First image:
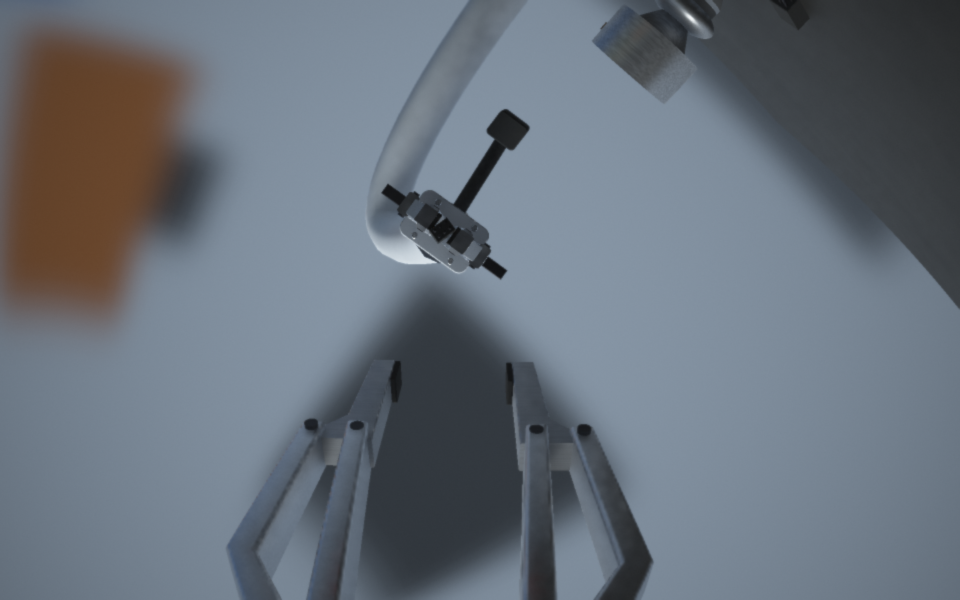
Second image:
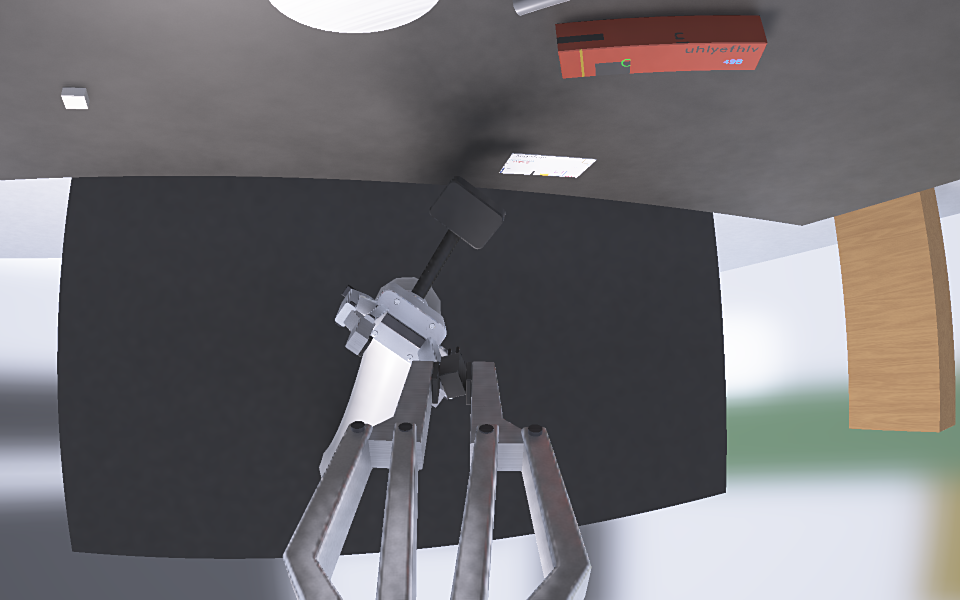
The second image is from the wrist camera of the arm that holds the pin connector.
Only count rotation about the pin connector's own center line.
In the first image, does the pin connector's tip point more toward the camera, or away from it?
Toward

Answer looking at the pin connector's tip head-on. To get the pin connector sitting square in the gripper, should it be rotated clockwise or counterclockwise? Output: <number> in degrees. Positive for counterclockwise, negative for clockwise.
17.4

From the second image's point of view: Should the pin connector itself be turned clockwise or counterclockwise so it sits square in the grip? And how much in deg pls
Clockwise, 17.4 deg
